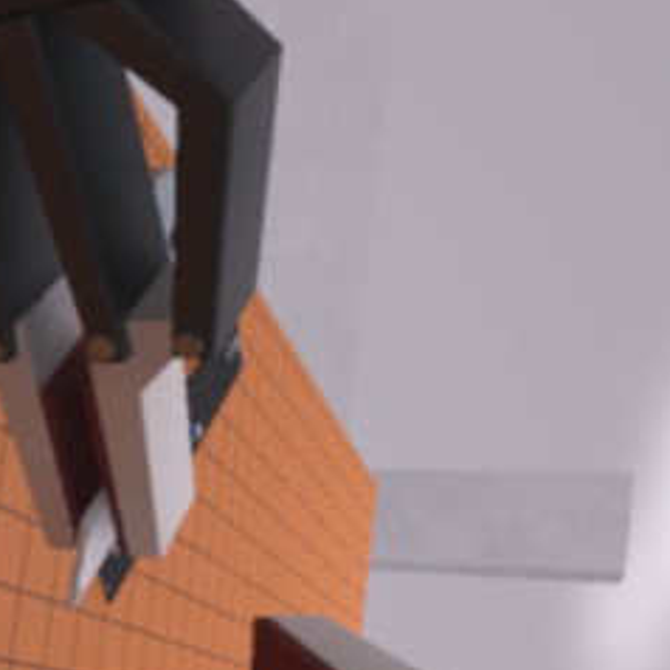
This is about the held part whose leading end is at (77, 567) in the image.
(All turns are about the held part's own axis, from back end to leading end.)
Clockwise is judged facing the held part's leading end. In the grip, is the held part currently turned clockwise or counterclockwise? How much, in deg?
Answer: Clockwise, 20 deg
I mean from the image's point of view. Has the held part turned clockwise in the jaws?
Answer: Yes
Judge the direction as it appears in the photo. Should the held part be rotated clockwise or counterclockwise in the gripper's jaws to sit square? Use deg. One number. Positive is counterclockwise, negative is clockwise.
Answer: 20
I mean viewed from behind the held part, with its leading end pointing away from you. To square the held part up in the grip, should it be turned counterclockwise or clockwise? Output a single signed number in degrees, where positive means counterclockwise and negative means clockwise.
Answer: -20
